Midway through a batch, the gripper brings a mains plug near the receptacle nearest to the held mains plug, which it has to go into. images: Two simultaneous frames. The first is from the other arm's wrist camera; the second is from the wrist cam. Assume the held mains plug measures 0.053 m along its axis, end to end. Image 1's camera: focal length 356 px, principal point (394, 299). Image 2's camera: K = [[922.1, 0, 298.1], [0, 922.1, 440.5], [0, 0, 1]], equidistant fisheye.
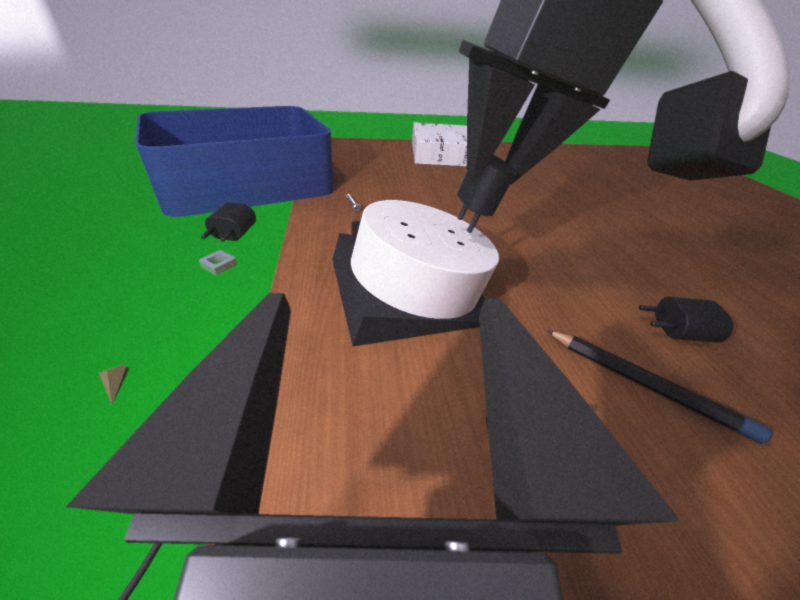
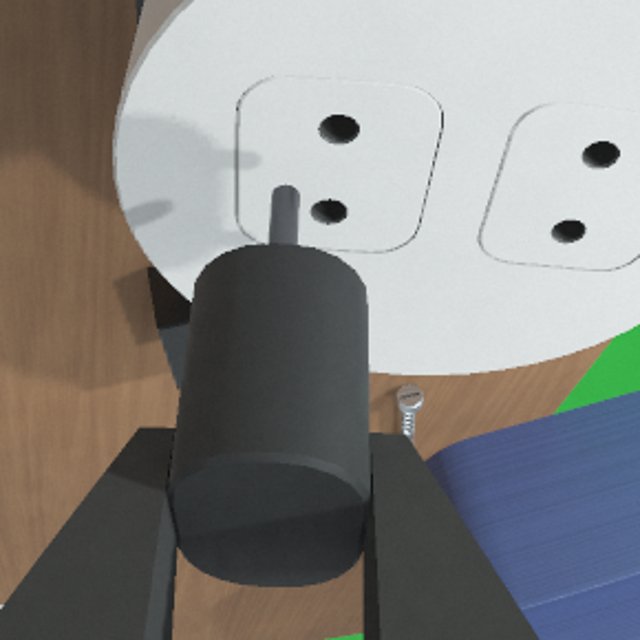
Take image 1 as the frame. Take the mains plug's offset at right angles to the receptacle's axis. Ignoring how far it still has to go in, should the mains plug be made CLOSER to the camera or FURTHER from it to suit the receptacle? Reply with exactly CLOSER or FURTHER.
CLOSER
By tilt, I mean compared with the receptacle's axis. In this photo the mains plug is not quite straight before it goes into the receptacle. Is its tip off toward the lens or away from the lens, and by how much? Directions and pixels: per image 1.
Away from the lens, 3°
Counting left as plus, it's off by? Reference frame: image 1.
-2.1 mm
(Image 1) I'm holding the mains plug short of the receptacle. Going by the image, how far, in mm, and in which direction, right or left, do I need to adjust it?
2.1 mm, left
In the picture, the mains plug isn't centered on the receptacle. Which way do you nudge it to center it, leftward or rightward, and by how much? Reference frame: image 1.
Leftward, 2.1 mm
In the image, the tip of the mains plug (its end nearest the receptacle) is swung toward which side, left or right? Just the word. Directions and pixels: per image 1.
left
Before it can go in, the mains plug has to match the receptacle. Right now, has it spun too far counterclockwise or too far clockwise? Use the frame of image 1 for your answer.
counterclockwise
